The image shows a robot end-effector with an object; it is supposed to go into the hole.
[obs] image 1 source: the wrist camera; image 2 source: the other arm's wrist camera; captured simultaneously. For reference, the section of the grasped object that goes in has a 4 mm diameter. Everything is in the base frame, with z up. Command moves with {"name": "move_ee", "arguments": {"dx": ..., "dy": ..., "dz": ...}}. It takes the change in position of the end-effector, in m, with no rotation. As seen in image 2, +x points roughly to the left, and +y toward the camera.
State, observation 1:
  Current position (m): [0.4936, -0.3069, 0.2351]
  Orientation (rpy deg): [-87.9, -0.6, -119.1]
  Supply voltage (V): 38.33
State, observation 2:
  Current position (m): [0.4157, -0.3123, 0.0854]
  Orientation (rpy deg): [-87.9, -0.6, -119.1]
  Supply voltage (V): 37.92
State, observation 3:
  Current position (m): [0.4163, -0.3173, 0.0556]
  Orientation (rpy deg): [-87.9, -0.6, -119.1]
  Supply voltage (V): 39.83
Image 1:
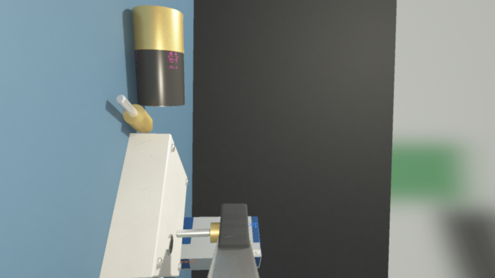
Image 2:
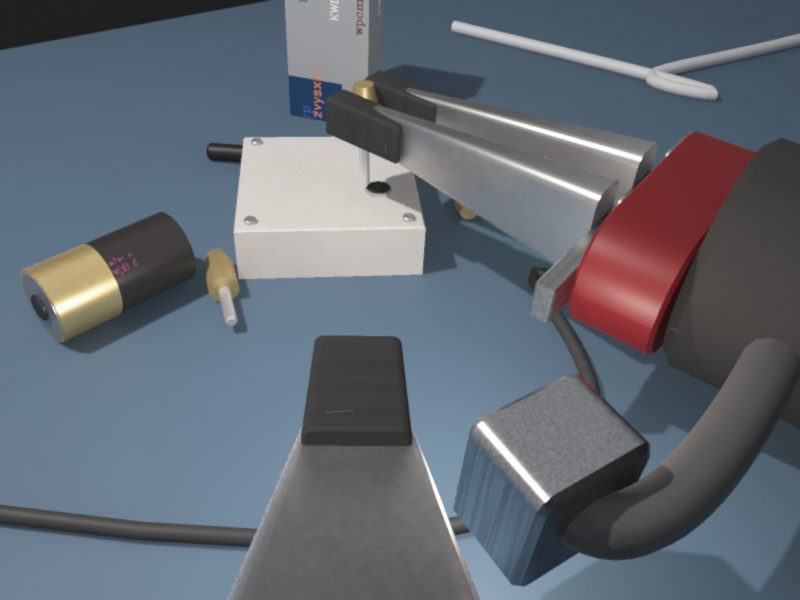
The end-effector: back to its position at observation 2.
{"name": "move_ee", "arguments": {"dx": -0.0006, "dy": 0.0050, "dz": 0.0298}}
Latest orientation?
[-87.9, -0.6, -119.1]
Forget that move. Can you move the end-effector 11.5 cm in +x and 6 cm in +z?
{"name": "move_ee", "arguments": {"dx": 0.1150, "dy": 0.0000, "dz": 0.0600}}
